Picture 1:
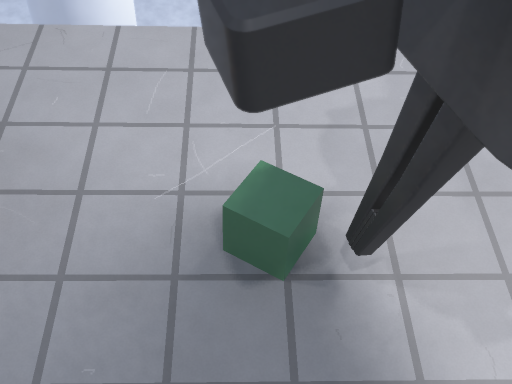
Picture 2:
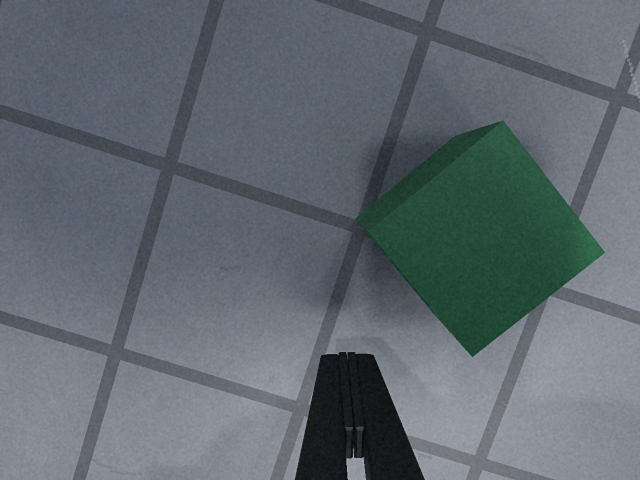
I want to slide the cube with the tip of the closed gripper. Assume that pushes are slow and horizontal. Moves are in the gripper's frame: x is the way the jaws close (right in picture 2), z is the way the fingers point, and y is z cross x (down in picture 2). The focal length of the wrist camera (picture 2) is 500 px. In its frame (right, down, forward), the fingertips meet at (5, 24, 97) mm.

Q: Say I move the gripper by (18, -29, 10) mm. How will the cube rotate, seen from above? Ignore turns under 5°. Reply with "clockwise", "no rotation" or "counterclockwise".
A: clockwise

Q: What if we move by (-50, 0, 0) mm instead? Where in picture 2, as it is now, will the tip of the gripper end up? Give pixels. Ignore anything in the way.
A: (90, 368)
